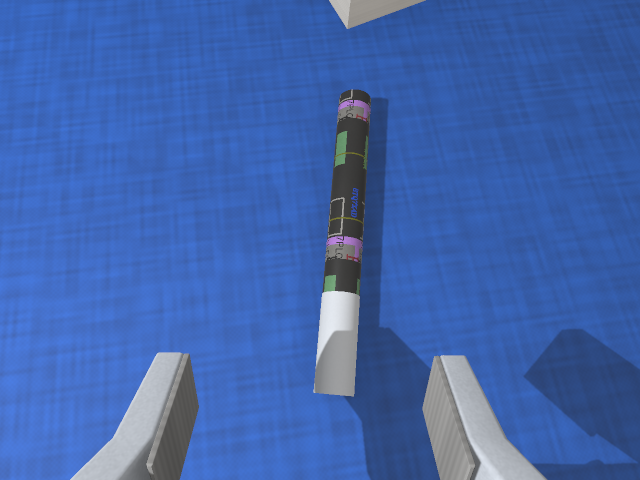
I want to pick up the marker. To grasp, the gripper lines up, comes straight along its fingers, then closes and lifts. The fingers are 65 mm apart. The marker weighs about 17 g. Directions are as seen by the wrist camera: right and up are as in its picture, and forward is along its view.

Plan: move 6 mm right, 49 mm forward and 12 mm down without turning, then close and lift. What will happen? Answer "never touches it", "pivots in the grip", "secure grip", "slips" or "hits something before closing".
secure grip
